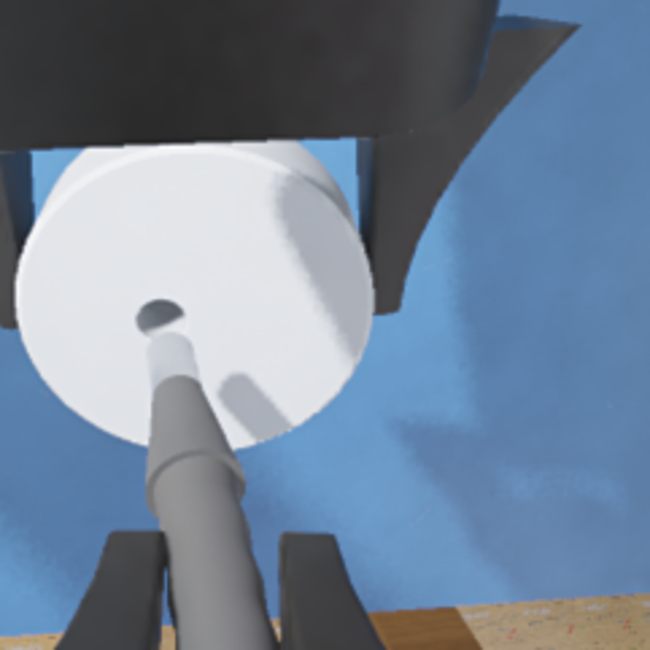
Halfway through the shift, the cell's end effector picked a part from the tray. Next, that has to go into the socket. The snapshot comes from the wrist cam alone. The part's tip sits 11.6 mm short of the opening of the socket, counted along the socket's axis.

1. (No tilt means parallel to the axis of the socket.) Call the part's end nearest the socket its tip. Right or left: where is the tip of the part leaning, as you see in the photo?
left
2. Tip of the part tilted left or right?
Left
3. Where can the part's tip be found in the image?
(169, 351)
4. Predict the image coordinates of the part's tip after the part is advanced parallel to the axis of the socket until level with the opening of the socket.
(174, 308)
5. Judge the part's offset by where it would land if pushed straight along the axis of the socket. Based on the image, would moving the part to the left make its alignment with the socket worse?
No
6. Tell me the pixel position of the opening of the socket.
(161, 321)
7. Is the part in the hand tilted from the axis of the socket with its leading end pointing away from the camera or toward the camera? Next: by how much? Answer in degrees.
1° away
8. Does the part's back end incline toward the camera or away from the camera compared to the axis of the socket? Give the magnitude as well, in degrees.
1° toward
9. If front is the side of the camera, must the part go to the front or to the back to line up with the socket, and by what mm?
To the back, 2.6 mm.
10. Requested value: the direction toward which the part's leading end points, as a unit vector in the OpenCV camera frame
[-0.17, -0.41, 0.90]
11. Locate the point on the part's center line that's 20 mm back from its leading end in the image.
(187, 445)
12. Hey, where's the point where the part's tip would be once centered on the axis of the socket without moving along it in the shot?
(155, 365)
